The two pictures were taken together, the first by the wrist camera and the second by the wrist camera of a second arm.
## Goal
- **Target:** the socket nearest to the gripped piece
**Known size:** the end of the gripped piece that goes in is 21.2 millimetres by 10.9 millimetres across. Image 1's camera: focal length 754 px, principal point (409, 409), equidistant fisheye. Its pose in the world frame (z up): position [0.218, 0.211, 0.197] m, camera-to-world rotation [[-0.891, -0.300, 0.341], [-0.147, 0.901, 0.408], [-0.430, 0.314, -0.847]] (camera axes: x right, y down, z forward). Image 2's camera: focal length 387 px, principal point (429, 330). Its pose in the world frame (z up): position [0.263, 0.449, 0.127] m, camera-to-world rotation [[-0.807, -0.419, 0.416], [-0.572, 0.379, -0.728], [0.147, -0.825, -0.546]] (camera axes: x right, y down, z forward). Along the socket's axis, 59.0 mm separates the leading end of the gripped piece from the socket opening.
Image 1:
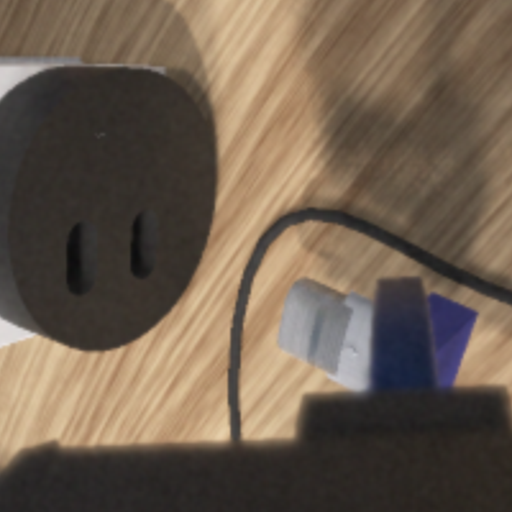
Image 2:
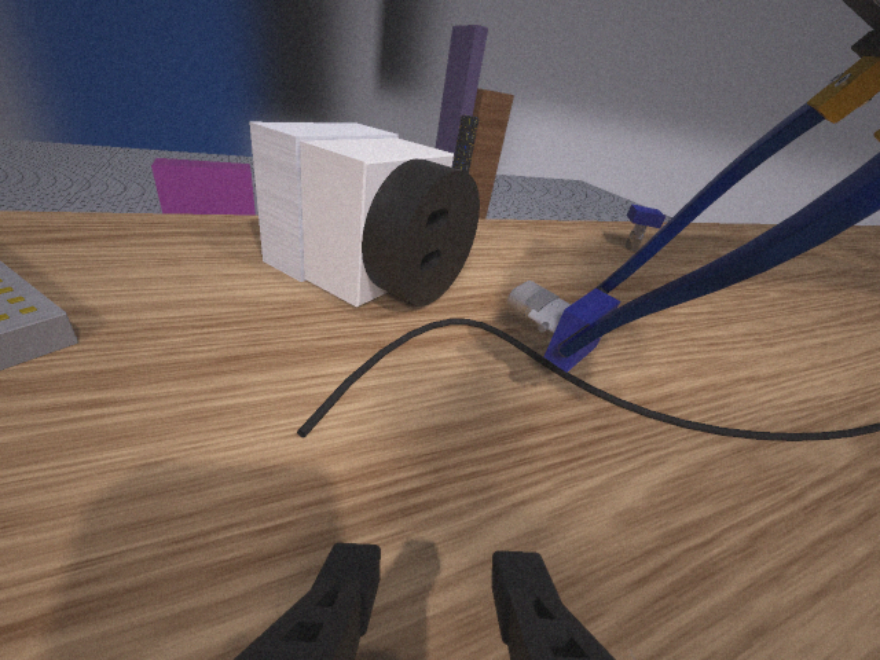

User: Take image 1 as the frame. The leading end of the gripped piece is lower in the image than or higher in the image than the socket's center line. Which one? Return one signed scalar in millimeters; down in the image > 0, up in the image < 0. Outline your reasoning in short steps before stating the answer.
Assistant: Tip at (291, 313), socket at (144, 244)
Gap along the axis ≈ 59.0 mm
Pushed straight in, it lands at (129, 266)
Its miss has a component of 24.9 px down in the image
Scale that way ≈ 3.36 px/mm
Offset = 24.9 / 3.36 = 7.4 mm
So: +7.4
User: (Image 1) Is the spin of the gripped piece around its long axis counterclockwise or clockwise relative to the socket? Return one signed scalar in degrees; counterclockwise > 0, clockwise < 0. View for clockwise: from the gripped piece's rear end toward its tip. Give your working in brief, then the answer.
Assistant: Across its tip, its midline runs from (285, 346) to (299, 278)
Matched to the socket, that would run from (283, 347) to (301, 277)
So it's rolled about 6° counterclockwise
So: +6
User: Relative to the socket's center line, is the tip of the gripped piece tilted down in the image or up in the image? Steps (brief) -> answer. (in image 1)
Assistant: Tip at (291, 313)
30 mm back along its center line: (394, 361)
If it were straight, that would be at (395, 344)
The difference has a component of 17.0 px down in the image
At about 4.15 px/mm, that's 17.0 / 4.15 = 4.1 mm
Its rear end leans asin(4.1 / 30) = 8° that way, so its tip points up in the image
So: Up
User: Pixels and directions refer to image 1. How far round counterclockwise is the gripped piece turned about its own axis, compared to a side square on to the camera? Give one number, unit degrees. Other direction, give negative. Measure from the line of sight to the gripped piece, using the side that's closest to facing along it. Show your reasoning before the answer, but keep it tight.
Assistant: Across its tip, its midline runs from (285, 346) to (299, 278)
Square to the camera, that would run from (275, 348) to (308, 278)
So it's rolled about 31° counterclockwise
So: +31
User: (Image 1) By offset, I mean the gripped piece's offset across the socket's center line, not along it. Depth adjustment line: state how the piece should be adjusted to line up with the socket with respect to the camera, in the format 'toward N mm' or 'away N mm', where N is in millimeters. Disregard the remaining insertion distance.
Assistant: away 3.5 mm
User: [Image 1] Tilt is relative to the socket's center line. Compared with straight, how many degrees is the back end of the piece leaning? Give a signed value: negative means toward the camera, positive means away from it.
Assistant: +7°
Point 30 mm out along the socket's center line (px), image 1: (220, 264)
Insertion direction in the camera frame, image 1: [-0.89, -0.30, 0.34]
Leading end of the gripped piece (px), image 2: (519, 292)
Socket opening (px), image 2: (431, 260)
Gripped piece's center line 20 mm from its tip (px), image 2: (551, 312)
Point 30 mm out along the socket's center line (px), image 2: (474, 278)
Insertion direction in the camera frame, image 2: [-0.81, -0.42, 0.42]
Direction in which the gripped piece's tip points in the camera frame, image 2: [-0.69, -0.53, 0.50]
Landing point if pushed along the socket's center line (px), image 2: (426, 253)
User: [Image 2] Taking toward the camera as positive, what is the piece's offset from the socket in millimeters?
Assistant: 7.7 mm
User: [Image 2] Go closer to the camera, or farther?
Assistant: Farther.
